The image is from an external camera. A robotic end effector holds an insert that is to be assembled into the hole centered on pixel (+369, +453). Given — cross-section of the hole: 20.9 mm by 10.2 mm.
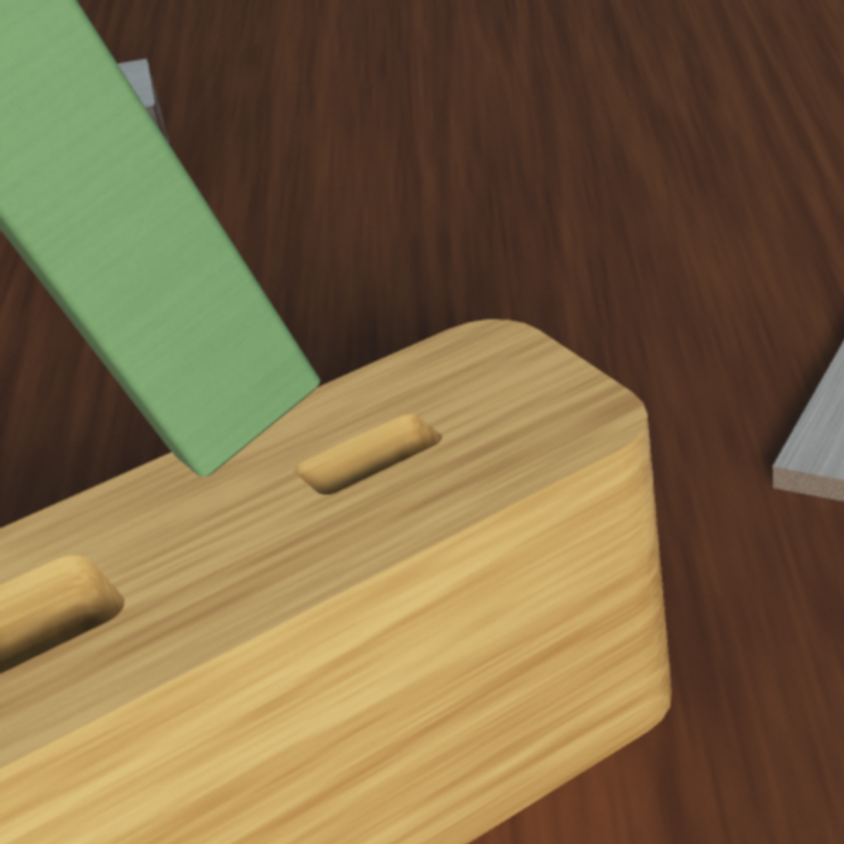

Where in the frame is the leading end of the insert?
[251, 423]
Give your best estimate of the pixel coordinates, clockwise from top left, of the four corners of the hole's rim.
[289, 467], [411, 411], [447, 439], [324, 499]
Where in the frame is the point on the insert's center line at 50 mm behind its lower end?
[16, 89]
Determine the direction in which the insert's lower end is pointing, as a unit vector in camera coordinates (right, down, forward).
[0.27, 0.62, 0.73]
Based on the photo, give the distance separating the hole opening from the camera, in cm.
25.2 cm
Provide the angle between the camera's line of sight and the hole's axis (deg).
55°
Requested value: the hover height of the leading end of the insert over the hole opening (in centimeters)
2.68 cm
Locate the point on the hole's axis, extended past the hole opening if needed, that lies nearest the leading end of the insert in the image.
[334, 296]
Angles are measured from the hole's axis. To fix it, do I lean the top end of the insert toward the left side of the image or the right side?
Right side
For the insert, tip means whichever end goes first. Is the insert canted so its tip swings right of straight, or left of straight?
Right
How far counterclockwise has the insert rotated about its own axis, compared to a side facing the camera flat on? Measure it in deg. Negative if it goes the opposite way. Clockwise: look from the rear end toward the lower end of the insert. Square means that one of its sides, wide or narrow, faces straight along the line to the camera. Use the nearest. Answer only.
10
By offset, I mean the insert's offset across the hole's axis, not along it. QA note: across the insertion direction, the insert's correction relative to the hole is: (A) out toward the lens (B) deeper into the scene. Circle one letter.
B
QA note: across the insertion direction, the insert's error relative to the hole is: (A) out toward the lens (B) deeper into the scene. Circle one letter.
A
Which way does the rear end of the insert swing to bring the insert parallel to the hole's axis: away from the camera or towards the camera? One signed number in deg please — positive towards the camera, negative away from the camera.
-5
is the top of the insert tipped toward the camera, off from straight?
yes
